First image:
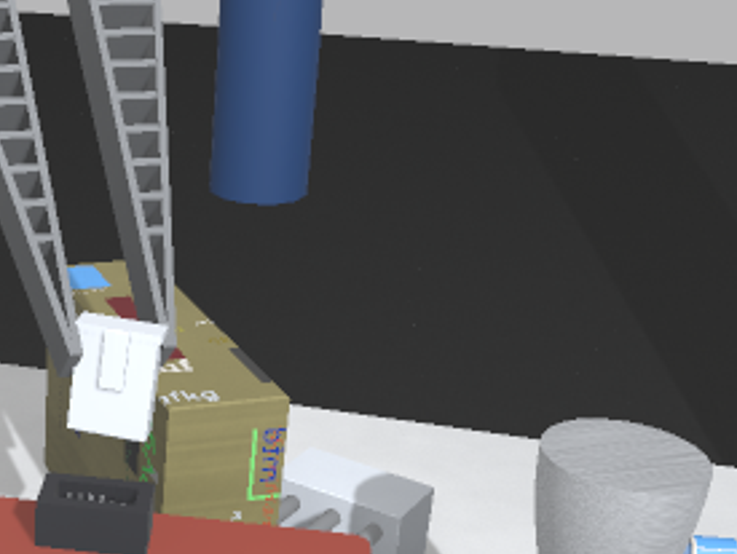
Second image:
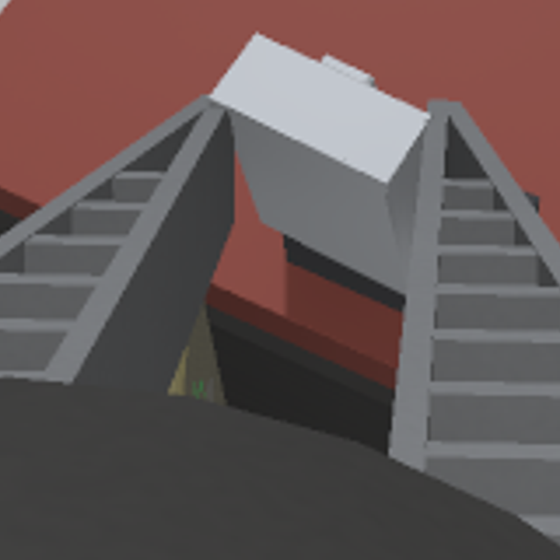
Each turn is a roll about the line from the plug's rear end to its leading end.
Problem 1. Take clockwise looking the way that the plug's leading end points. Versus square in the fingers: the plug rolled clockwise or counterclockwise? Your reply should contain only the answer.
Clockwise
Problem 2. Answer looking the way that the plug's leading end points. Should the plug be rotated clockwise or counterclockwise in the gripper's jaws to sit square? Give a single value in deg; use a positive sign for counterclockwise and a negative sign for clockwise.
29
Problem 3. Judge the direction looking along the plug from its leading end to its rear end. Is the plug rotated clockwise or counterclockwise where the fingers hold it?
Counterclockwise
